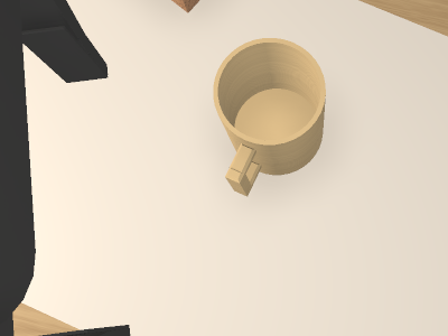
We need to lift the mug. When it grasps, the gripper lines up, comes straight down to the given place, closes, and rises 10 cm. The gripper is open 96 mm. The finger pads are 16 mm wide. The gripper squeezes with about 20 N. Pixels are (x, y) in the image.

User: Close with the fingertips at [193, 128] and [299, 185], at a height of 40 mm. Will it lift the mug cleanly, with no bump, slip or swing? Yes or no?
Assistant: Yes
